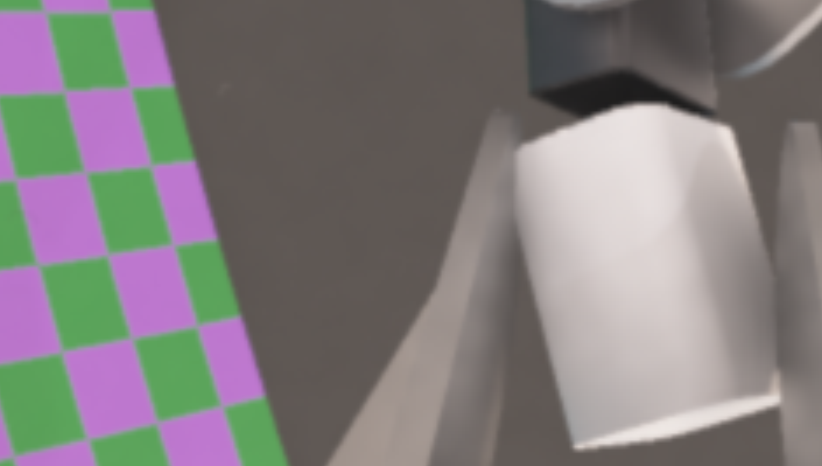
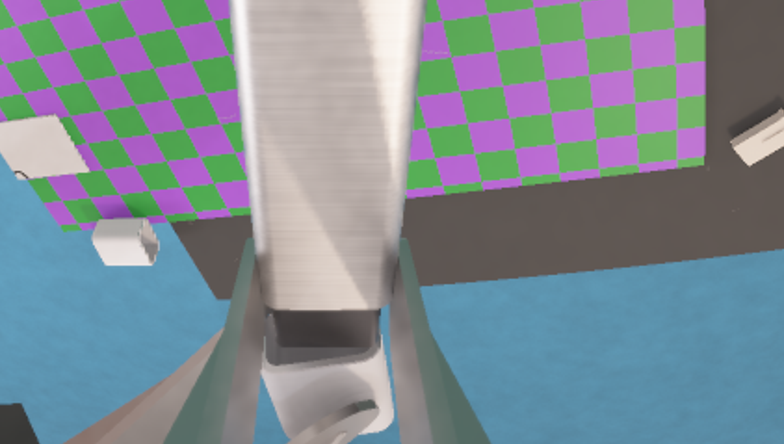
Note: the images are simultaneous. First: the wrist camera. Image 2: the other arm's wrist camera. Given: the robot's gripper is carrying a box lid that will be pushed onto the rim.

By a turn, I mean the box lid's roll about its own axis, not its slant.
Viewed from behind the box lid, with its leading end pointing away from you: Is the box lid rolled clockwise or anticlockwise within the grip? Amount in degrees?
Anticlockwise, 26°
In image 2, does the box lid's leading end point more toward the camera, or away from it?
Toward
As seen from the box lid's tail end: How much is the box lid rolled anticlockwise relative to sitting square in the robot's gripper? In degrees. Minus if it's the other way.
26
